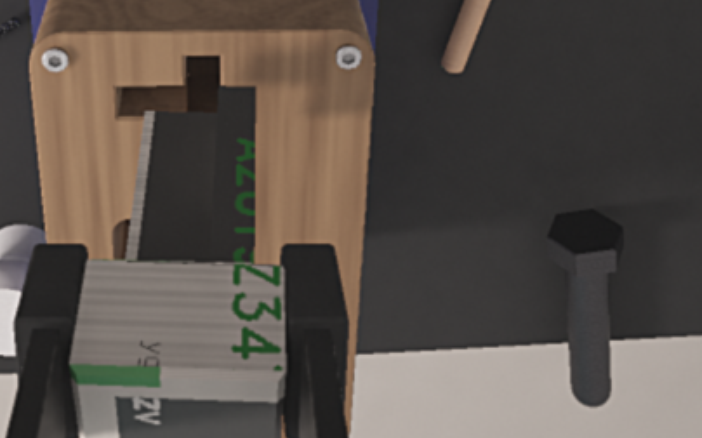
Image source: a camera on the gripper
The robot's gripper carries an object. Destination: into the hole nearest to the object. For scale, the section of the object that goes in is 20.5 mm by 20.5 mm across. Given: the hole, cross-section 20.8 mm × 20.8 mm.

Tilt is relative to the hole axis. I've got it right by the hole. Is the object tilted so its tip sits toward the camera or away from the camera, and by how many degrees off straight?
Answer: Tip toward the camera, 10°

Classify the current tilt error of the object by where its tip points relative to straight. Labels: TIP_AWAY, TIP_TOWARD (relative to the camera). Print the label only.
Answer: TIP_TOWARD

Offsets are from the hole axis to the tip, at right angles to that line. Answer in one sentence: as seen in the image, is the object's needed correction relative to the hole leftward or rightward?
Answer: Its needed correction is leftward.

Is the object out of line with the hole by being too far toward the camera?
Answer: Yes

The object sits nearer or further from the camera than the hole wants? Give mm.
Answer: Nearer, 3.1 mm.

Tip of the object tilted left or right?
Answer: Right

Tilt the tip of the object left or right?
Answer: Left

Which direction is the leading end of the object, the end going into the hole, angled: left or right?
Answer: right
